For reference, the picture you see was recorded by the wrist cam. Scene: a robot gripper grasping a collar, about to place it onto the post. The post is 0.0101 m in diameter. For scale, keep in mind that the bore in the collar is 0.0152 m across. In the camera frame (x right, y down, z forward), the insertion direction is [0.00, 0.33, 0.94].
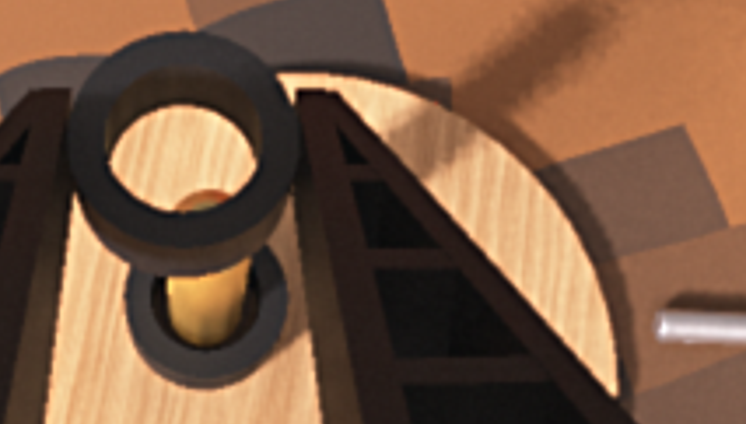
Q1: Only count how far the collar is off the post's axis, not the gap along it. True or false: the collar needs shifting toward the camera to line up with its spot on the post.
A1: True
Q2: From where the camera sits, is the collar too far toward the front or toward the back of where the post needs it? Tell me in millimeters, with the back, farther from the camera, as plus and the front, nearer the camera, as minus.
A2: +1.8 mm
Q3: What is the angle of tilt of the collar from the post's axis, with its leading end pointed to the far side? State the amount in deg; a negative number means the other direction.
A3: -2.1
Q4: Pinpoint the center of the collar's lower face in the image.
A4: [182, 174]
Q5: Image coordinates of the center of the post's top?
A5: [210, 226]
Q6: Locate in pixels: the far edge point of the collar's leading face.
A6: [186, 74]
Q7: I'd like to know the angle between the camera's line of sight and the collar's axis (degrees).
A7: 19.4
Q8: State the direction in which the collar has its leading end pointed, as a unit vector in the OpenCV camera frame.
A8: [-0.01, 0.37, 0.93]
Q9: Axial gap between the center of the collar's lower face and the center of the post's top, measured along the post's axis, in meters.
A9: 0.0136 m
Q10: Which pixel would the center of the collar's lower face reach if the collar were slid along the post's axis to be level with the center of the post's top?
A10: [182, 210]
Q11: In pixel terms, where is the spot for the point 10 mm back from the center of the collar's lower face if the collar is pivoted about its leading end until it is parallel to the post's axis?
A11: [182, 144]
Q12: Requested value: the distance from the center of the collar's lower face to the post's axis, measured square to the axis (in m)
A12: 0.0037
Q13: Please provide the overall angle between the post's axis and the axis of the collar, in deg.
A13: 2.2
